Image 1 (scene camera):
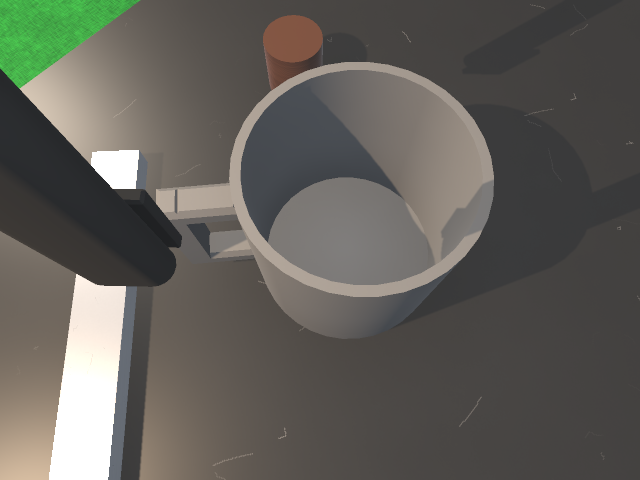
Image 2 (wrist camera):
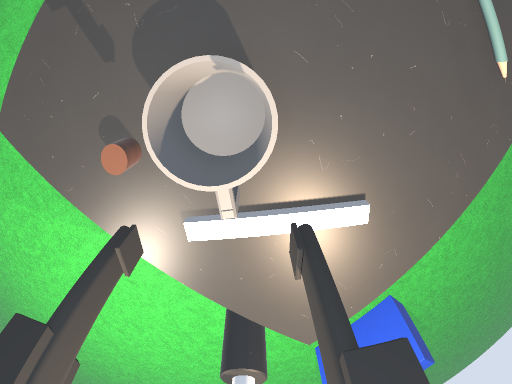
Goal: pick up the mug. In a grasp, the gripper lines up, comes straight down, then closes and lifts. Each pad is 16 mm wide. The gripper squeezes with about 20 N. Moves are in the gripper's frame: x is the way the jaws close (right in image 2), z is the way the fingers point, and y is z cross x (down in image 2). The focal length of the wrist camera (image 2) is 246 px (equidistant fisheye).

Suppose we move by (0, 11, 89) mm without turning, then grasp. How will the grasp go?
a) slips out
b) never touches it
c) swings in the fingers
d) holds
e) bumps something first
d

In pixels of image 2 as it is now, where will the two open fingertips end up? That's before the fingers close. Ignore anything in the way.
(185, 191) and (273, 188)

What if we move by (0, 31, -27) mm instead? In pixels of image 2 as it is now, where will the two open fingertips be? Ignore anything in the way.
(139, 322) and (293, 328)

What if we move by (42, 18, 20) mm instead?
(230, 246) and (352, 241)

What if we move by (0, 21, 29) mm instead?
(165, 241) and (281, 241)

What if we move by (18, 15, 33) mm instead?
(192, 231) and (309, 228)
